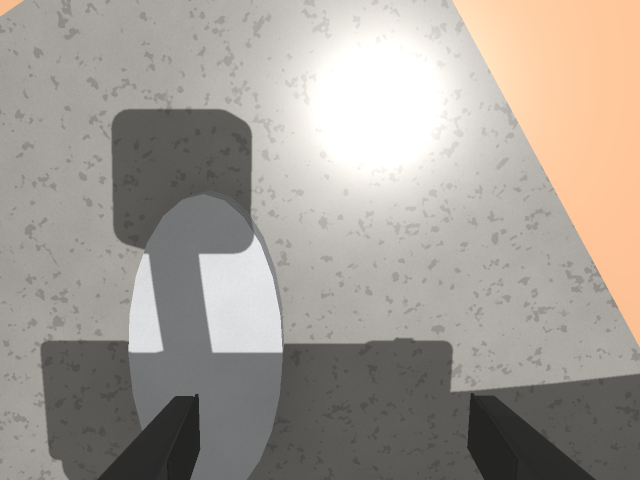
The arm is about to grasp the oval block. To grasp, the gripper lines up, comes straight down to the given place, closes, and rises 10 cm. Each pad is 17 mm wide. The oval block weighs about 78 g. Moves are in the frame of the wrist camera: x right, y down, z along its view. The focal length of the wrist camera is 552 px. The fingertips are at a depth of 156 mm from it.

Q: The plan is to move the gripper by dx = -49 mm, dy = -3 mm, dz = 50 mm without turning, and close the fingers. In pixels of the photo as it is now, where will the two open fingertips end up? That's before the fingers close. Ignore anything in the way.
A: (97, 369) and (302, 368)

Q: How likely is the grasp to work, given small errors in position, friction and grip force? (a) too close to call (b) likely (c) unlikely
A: c

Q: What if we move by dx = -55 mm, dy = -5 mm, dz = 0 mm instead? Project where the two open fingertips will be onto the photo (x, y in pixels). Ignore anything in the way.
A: (4, 404) and (276, 403)

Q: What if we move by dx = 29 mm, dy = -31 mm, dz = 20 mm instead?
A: (306, 303) and (543, 304)

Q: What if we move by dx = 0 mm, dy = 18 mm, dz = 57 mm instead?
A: (231, 420) and (429, 419)

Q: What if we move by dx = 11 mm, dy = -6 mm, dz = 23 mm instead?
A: (250, 379) and (484, 378)

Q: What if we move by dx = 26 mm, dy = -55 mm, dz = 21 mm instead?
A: (295, 225) and (531, 227)
